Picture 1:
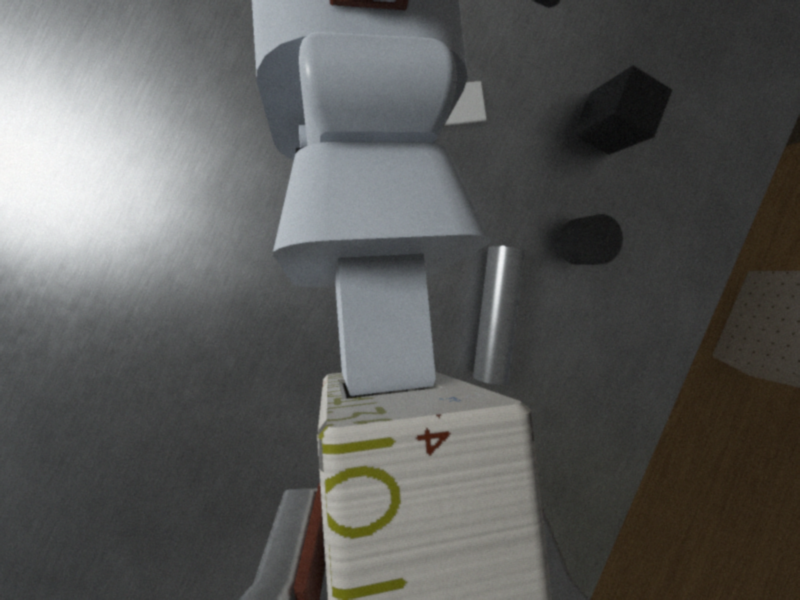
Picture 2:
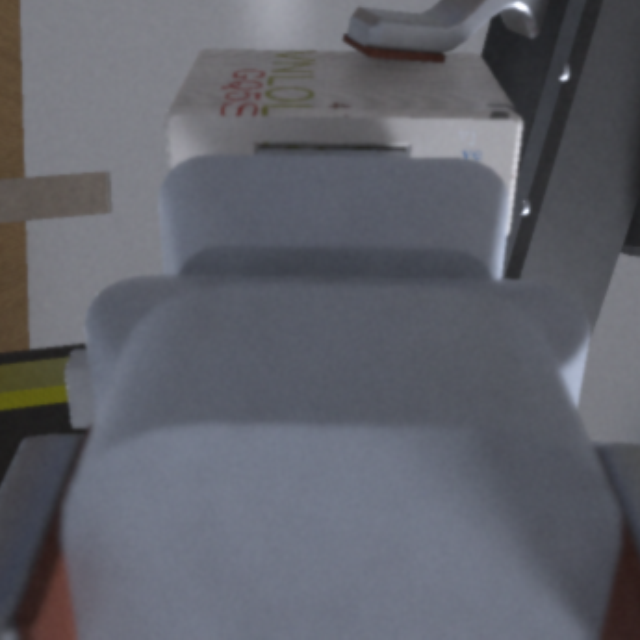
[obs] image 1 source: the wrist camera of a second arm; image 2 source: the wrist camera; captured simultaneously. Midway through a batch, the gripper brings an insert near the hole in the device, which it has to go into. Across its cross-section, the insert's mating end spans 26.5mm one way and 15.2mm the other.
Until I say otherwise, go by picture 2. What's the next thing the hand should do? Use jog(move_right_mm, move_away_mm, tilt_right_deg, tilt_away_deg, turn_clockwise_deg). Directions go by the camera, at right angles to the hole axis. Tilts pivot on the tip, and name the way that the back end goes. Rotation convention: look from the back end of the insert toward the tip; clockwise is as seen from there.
jog(0.1, 0.0, 0, 0, 0)
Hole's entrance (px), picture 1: (382, 382)
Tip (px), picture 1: (382, 381)
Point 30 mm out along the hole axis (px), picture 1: (370, 238)
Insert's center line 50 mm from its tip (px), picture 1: (363, 146)
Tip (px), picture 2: (331, 185)
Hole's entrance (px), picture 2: (331, 185)
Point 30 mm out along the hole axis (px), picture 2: (333, 285)
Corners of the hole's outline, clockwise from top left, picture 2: (258, 145), (406, 148), (402, 222), (259, 220)
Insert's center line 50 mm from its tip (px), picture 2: (335, 391)
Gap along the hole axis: 0.2 mm
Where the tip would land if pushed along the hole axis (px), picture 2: (331, 185)
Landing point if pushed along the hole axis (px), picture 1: (382, 382)
